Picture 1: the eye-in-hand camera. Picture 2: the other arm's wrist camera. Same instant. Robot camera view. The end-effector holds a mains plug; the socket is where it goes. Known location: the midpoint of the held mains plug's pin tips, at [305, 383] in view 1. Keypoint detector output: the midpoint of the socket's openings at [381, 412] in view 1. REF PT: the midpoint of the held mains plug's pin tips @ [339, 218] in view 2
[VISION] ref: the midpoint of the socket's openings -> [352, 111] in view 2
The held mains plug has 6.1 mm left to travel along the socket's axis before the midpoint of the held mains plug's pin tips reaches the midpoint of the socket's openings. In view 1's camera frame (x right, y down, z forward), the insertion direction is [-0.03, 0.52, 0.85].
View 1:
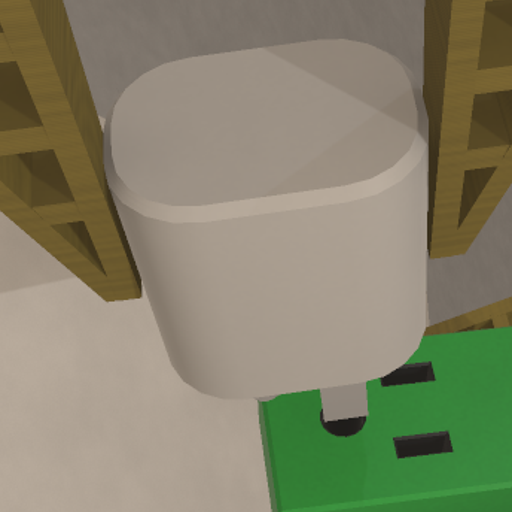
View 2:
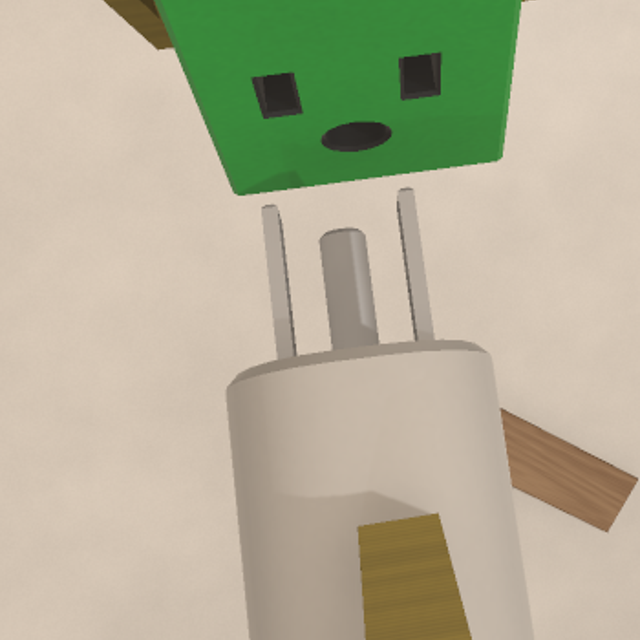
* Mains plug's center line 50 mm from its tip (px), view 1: [263, 123]
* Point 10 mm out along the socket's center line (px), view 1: [386, 375]
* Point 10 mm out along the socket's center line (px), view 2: [366, 212]
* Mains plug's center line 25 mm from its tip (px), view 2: [371, 473]
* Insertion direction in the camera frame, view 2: [-0.13, -0.93, 0.34]
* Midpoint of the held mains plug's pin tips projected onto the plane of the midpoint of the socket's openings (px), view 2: [332, 162]
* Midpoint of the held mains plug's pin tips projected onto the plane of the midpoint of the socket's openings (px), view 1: [305, 406]
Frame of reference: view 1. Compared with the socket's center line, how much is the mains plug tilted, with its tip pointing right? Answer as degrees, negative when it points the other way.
5
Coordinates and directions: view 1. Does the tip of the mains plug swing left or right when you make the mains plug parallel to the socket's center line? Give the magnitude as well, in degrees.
Left, 5 degrees
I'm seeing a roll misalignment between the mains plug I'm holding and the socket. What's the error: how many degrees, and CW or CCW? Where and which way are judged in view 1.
2° CW
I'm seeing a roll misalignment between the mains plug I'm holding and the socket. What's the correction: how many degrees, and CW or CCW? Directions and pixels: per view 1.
2° CCW
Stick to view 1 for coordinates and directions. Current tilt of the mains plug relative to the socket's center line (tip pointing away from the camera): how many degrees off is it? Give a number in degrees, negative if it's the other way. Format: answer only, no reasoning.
1
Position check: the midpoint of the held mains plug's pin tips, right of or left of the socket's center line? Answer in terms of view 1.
Left
